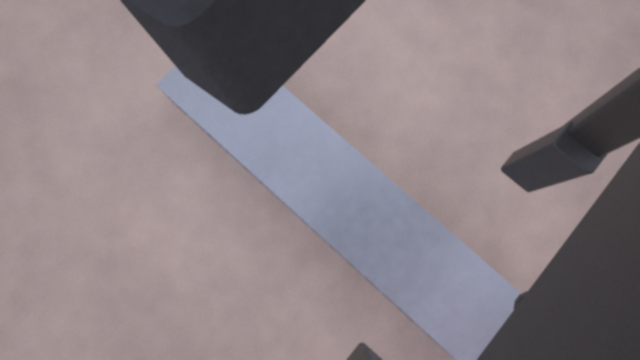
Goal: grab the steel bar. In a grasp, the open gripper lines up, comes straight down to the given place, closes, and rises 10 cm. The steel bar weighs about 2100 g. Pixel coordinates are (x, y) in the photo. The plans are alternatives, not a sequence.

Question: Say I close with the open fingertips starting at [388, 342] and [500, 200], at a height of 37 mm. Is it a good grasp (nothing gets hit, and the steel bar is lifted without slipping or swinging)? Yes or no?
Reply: No

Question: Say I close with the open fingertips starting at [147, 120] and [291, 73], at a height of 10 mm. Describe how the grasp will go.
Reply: It swings in the fingers, since they grip too far from its center of mass.
